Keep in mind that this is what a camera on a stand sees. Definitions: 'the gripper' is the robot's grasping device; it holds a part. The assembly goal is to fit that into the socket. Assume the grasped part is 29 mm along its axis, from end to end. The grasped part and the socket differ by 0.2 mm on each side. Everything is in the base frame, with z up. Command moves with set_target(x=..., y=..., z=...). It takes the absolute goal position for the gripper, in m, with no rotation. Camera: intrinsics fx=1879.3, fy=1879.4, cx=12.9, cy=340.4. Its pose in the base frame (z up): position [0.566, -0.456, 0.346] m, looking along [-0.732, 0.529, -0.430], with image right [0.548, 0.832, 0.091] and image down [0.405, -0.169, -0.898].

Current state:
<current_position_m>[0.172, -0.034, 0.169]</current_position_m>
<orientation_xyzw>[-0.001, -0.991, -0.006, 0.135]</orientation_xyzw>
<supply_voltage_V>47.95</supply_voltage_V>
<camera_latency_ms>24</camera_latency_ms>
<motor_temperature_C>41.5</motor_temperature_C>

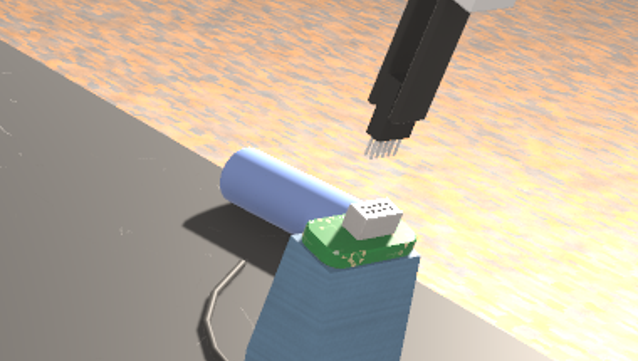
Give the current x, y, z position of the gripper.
[0.172, -0.034, 0.169]
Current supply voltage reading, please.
47.95 V
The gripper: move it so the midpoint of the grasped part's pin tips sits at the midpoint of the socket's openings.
set_target(x=0.173, y=-0.032, z=0.151)
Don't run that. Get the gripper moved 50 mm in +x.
set_target(x=0.222, y=-0.034, z=0.169)
